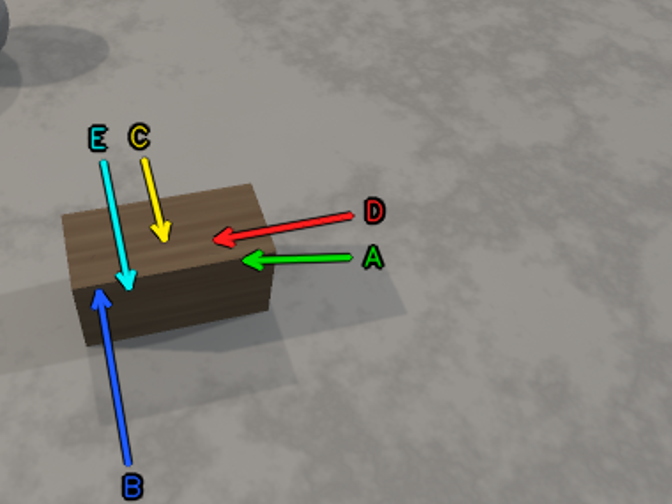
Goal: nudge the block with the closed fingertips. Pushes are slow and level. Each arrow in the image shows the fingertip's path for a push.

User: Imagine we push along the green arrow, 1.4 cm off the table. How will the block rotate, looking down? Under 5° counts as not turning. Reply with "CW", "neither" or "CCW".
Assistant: neither
